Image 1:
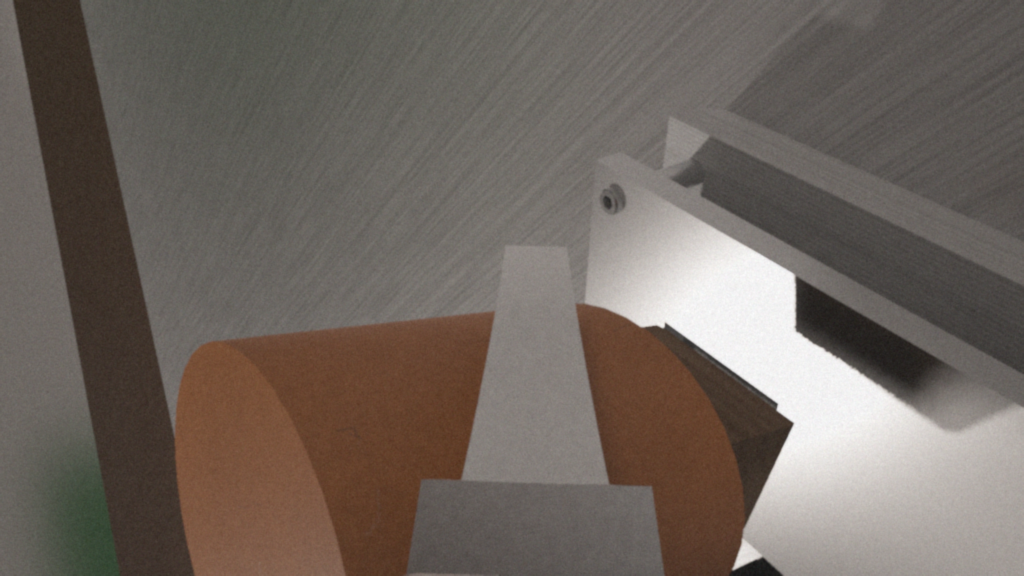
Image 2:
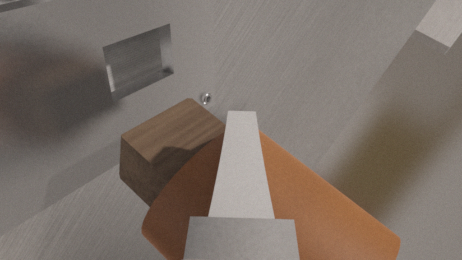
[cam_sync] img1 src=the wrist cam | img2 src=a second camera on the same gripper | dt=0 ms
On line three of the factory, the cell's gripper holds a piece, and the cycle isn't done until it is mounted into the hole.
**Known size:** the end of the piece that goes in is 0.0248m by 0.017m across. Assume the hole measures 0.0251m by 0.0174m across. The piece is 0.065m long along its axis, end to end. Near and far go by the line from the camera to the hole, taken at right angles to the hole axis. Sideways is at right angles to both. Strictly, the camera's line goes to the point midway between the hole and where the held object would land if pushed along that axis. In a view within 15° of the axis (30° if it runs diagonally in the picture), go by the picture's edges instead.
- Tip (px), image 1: (704, 420)
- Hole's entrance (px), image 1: (710, 399)
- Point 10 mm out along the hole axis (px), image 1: (666, 422)
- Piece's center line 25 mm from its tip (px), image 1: (574, 455)
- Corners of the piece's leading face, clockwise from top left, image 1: (664, 328), (794, 422), (747, 520), (630, 418)
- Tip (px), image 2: (153, 135)
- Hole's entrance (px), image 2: (142, 61)
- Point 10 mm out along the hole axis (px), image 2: (165, 71)
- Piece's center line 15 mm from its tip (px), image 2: (191, 167)
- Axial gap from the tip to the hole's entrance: 16.3 mm
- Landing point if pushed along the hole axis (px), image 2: (117, 115)
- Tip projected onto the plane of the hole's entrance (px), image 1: (782, 377)

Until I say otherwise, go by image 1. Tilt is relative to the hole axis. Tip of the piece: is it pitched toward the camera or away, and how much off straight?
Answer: Away, 14°

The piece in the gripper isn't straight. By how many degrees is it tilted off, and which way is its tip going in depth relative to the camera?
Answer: 14°, tip away from the camera

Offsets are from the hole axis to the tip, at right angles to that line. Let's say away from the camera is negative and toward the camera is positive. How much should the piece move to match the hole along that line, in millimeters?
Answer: -17.9 mm

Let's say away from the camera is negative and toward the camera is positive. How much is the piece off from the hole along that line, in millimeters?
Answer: +17.9 mm

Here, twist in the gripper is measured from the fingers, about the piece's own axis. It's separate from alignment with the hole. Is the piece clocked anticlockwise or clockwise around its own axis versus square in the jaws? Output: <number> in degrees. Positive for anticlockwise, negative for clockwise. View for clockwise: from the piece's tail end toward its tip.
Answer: 0

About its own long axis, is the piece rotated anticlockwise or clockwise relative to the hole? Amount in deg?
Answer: 0°

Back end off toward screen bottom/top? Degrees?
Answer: Toward screen top, 9°

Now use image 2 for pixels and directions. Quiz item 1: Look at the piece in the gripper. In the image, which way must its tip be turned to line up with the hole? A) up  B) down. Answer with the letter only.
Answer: B

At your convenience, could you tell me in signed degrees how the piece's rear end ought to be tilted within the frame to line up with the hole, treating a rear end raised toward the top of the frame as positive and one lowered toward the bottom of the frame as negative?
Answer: +13°
